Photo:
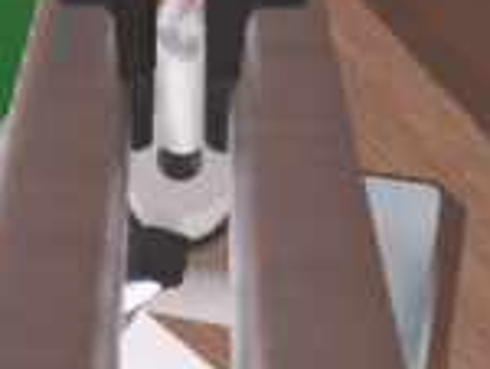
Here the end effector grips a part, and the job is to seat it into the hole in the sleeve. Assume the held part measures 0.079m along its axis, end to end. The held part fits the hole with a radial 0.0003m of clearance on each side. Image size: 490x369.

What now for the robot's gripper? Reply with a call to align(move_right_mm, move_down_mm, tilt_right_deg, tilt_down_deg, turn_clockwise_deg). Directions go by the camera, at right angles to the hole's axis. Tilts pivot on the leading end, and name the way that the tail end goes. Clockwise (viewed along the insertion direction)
align(-0.1, -2.5, 0, 2, 0)
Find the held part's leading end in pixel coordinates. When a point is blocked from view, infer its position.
(181, 131)
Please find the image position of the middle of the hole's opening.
(180, 158)
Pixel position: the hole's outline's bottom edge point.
(180, 181)
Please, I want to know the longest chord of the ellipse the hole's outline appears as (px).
47 px
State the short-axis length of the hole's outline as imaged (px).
46 px
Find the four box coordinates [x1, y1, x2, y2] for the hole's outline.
[156, 135, 203, 181]
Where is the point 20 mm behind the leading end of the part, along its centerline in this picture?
(181, 81)
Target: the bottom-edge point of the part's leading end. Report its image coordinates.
(181, 150)
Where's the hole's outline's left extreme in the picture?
(156, 158)
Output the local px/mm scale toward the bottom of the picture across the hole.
6.8
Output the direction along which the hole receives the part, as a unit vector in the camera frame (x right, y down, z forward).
[0.03, 0.40, 0.91]
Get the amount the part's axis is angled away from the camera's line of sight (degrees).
16 degrees
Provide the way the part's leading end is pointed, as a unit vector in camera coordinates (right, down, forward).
[0.03, 0.44, 0.90]
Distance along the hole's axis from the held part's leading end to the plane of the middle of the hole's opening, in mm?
Unclear from nearly end-on: probably 14 to 34 mm. A look from the side would help.
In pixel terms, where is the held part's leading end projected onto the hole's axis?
(180, 111)
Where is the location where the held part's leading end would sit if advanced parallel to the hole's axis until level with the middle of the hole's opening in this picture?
(181, 175)
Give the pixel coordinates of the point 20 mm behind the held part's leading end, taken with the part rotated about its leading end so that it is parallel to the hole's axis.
(181, 87)
